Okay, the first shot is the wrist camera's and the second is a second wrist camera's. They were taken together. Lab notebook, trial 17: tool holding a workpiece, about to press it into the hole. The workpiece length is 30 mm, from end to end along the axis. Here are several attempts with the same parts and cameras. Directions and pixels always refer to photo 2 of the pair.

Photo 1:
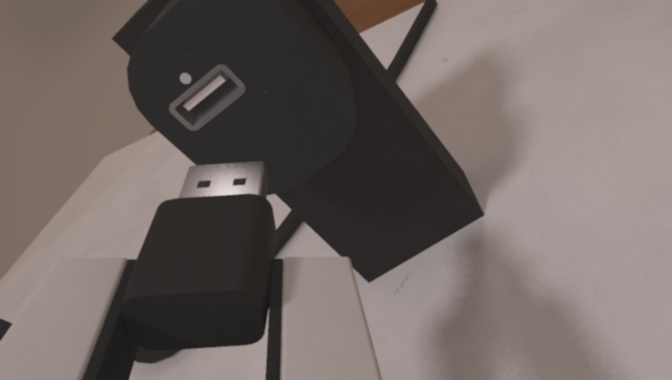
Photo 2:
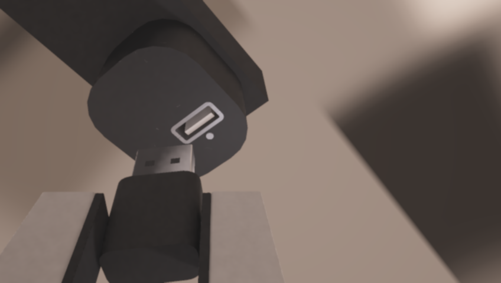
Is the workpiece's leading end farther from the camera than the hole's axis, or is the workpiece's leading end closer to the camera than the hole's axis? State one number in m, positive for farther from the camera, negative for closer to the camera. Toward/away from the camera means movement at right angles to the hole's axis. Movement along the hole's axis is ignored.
-0.0034
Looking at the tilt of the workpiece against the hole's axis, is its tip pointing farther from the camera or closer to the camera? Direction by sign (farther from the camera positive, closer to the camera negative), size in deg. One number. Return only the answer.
+1
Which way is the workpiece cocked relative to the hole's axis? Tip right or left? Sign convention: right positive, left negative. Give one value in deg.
-1
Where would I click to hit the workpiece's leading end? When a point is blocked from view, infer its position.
(166, 154)
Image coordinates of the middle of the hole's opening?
(197, 123)

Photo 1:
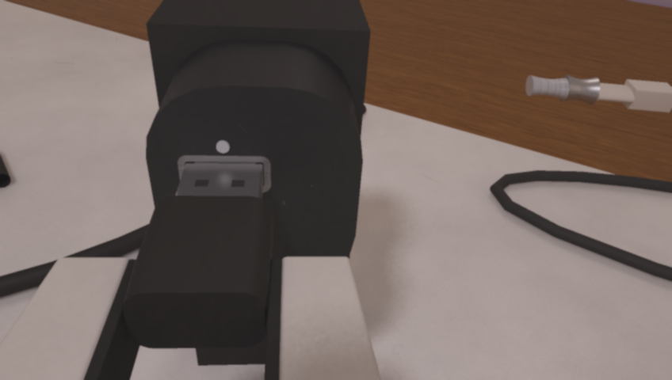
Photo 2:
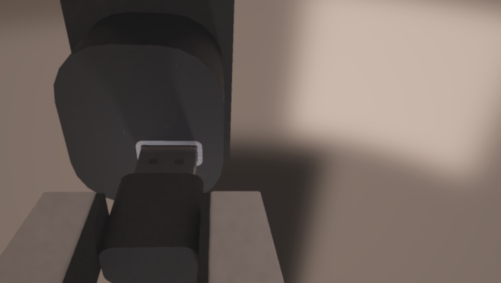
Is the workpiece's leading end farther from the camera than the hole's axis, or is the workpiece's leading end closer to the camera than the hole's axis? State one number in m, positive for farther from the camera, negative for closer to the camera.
0.0000
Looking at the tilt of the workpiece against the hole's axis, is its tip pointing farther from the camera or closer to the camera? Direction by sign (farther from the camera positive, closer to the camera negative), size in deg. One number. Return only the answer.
0
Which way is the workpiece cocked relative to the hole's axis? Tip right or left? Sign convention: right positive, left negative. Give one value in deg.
0
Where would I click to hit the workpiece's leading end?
(169, 154)
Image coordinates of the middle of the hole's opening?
(169, 153)
